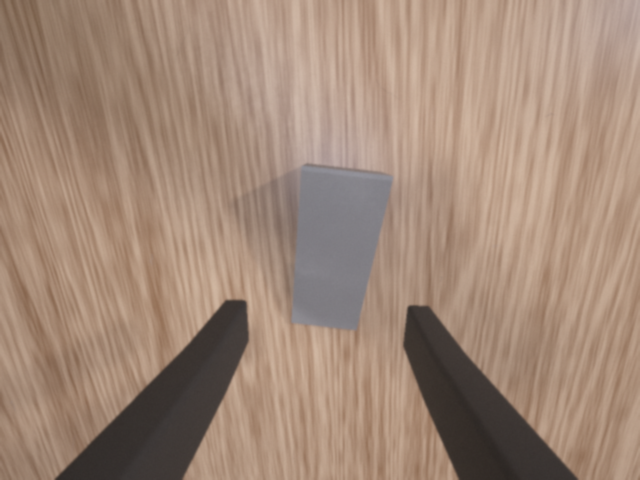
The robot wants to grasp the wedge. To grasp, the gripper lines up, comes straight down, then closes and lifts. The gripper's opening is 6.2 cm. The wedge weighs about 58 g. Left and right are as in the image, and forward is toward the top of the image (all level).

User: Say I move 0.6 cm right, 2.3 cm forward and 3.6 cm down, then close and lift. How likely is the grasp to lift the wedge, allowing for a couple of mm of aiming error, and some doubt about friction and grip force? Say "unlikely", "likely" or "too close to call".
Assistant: too close to call
